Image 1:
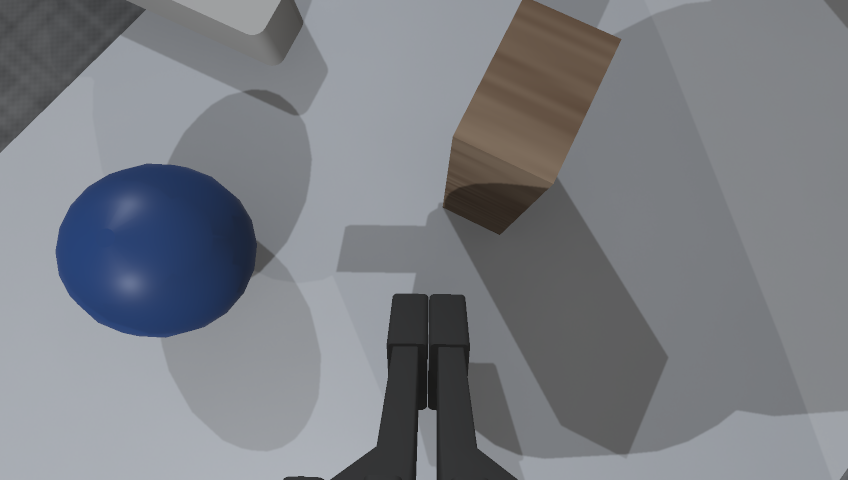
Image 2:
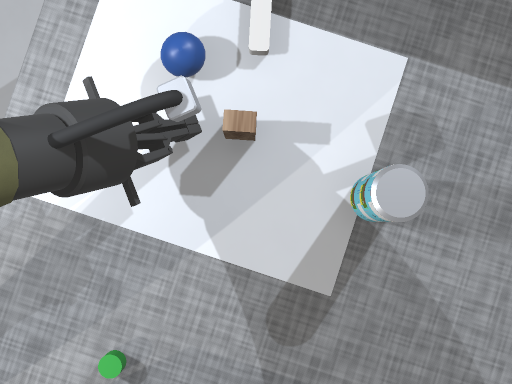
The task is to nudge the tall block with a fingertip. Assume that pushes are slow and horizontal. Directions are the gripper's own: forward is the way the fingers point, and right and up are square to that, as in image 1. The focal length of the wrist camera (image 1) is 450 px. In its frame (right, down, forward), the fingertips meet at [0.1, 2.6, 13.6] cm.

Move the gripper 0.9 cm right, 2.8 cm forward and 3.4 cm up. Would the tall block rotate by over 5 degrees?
Yes.
